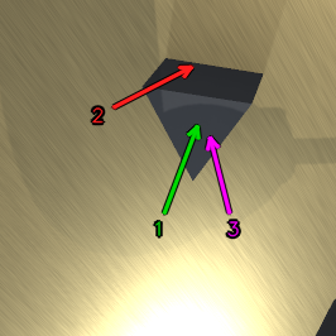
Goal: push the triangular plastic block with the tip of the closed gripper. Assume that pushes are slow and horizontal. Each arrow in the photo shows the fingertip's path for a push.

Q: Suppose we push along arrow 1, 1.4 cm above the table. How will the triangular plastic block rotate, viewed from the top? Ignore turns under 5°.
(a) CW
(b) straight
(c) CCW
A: c
